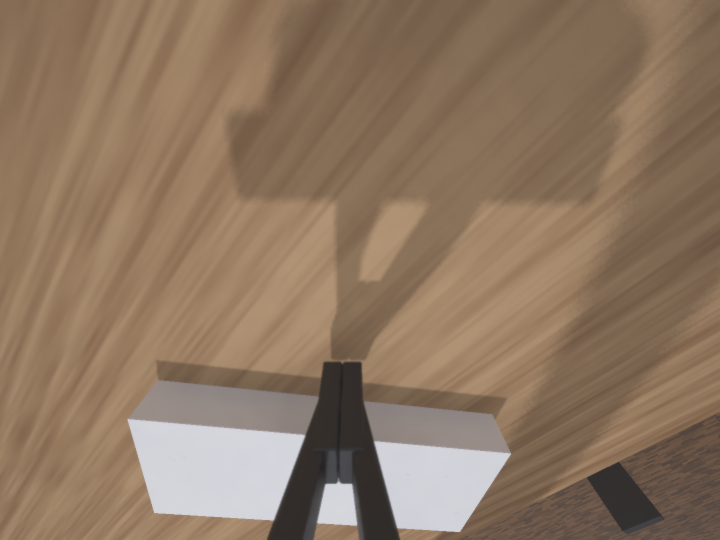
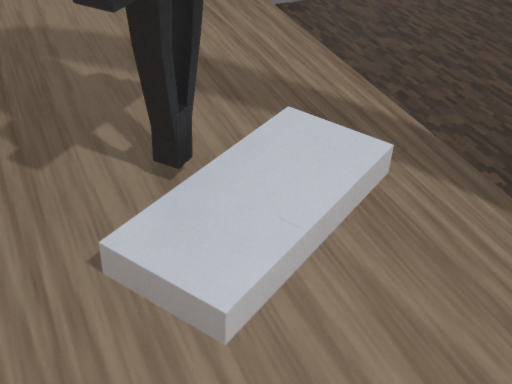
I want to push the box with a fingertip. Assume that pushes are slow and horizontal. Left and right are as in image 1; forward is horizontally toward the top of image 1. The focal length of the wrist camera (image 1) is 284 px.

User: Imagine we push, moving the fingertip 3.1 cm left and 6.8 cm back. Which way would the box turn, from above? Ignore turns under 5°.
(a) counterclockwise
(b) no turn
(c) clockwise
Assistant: a

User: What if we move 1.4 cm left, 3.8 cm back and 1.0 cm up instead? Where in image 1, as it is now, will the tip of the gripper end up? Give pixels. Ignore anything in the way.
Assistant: (315, 451)

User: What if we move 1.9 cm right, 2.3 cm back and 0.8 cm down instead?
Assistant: (381, 397)
